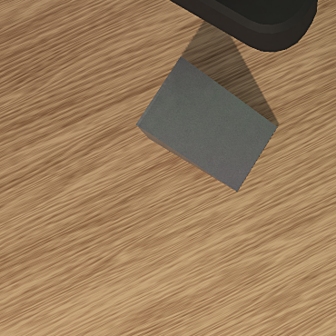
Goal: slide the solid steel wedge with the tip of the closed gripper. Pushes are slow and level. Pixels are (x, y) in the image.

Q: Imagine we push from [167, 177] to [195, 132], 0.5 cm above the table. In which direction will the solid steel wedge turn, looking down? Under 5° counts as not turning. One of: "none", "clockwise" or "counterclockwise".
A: none
